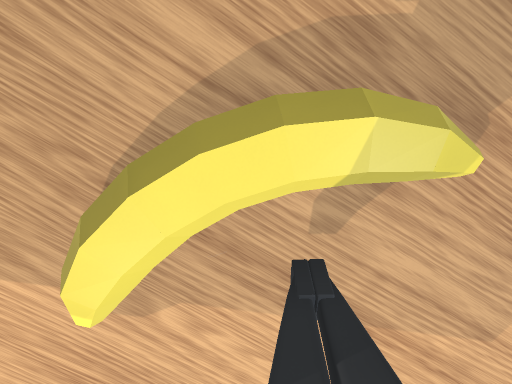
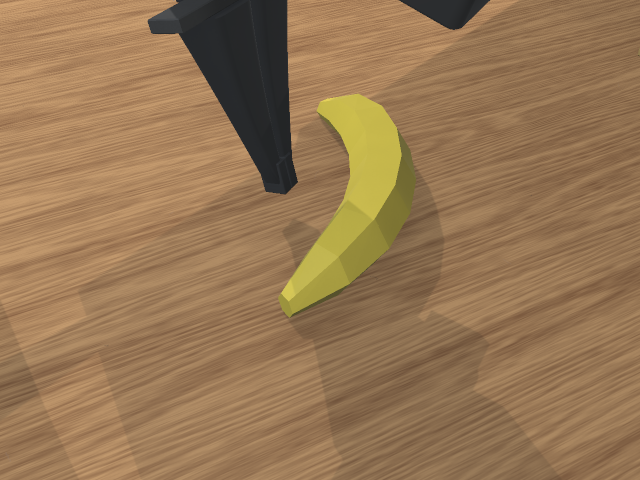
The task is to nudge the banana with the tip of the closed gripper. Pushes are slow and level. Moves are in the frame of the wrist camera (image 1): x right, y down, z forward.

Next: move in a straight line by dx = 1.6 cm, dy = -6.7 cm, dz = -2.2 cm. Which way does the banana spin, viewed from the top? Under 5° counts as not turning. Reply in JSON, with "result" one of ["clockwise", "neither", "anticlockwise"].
{"result": "anticlockwise"}
